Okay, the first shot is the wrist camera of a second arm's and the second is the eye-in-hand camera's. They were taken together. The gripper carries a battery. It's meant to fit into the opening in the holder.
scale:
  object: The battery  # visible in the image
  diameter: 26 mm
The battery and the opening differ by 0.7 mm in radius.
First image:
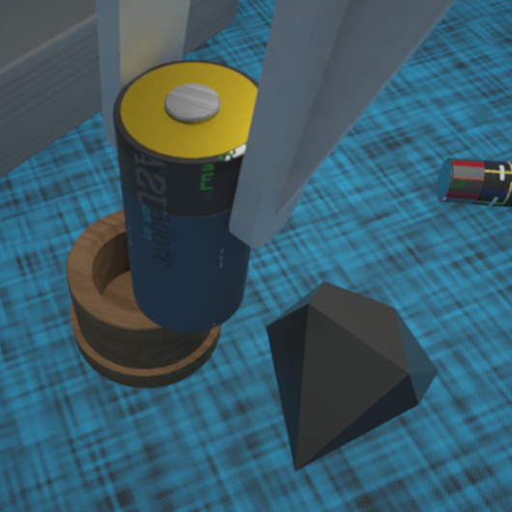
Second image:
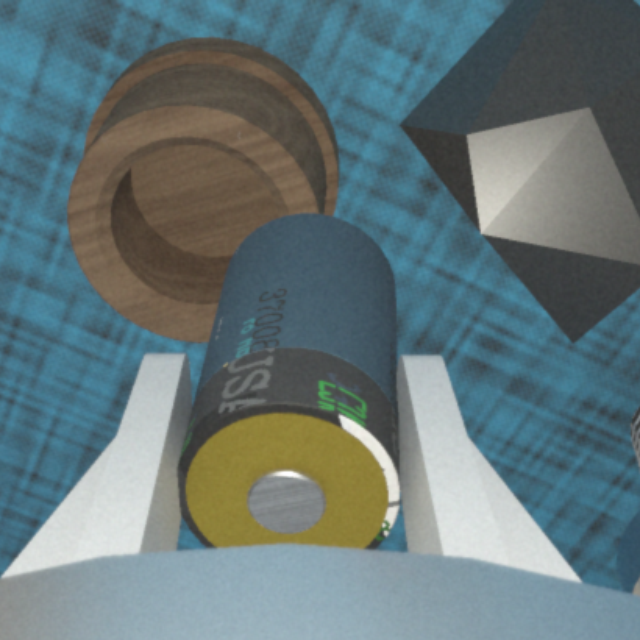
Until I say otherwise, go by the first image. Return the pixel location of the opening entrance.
(142, 263)

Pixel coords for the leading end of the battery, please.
(188, 285)

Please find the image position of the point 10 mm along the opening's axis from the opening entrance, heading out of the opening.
(140, 239)

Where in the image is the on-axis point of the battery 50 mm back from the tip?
(192, 107)

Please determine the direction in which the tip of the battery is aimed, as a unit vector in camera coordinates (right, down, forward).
[0.03, 0.53, 0.85]

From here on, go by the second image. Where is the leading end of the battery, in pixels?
(310, 292)

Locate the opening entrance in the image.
(193, 233)

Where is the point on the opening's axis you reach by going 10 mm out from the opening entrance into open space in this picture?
(184, 262)

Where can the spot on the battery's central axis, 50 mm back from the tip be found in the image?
(286, 497)

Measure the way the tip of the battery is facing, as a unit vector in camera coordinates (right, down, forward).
[0.05, -0.60, 0.80]

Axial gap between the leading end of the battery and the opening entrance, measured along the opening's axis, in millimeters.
11.8 mm

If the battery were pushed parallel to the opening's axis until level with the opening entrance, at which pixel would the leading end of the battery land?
(314, 257)

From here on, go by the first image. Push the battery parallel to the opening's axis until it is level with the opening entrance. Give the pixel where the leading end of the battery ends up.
(187, 313)

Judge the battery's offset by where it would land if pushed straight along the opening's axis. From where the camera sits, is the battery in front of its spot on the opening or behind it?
in front

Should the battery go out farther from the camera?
Yes
